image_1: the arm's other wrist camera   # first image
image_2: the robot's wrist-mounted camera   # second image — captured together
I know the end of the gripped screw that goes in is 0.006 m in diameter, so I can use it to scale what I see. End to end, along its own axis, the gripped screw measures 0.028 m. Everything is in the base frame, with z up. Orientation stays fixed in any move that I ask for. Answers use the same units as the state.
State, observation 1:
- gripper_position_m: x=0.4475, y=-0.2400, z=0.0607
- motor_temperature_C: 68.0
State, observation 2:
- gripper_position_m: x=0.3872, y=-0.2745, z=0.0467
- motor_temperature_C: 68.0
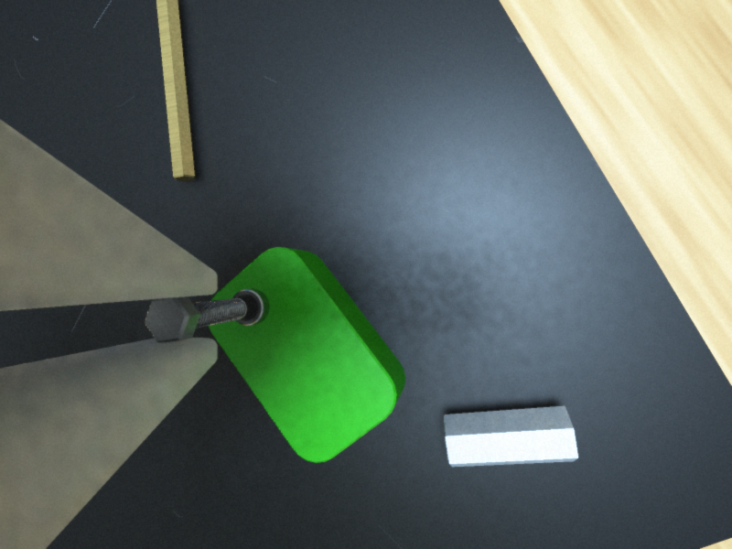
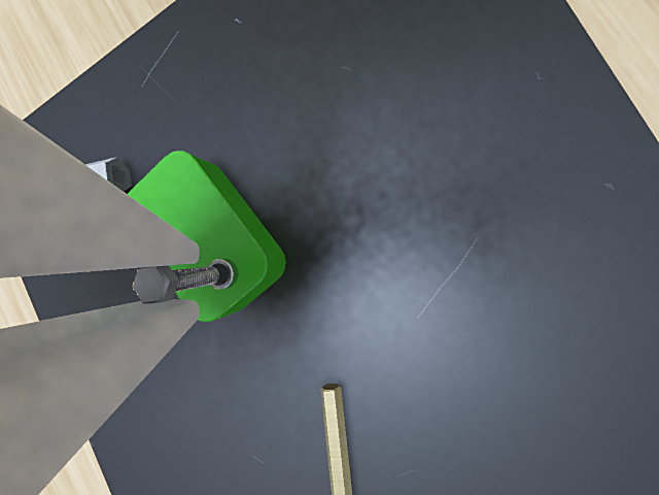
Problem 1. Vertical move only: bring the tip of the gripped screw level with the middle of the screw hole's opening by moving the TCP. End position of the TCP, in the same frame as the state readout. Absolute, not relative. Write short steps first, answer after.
Now at x=0.3872, y=-0.2745, z=0.0467
Move by x=0.0000, y=0.0000, z=-0.0045
x: 0.3872 + 0.0000 = 0.3872
y: -0.2745 + 0.0000 = -0.2745
z: 0.0467 - 0.0045 = 0.0422
Answer: x=0.3872, y=-0.2745, z=0.0422
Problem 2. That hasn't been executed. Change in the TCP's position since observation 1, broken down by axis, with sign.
x=-0.0603, y=-0.0345, z=-0.0140
